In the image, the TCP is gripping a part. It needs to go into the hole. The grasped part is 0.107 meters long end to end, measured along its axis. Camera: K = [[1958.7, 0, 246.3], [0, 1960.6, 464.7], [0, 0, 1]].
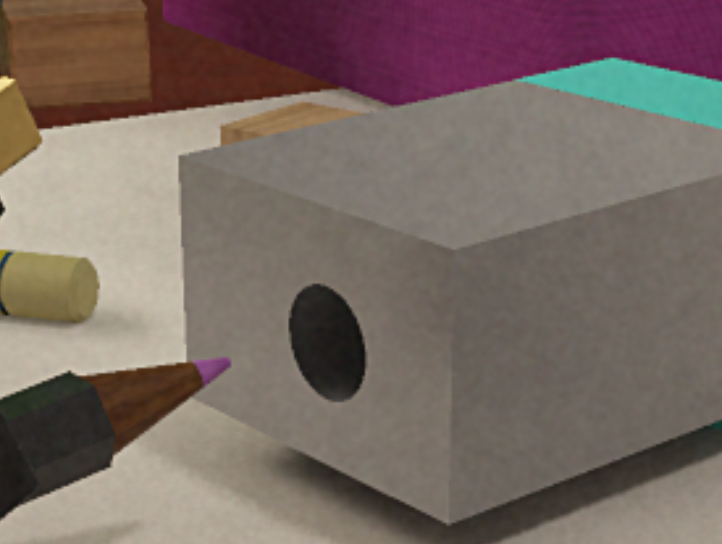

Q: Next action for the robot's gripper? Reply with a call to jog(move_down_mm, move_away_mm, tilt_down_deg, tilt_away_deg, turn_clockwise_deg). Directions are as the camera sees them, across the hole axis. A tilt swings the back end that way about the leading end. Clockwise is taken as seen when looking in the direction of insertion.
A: jog(1.2, -0.1, -5, -8, 0)
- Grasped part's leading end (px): x=228, y=362
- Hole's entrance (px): x=326, y=343
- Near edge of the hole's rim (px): x=361, y=333
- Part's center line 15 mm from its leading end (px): x=109, y=411
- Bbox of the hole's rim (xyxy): [289, 284, 365, 401]
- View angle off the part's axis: 64.7°
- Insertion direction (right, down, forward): [0.80, -0.27, 0.54]
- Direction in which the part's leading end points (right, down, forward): [0.83, -0.37, 0.42]
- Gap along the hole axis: 13 mm
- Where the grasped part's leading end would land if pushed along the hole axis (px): x=323, y=333
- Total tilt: 9.5°
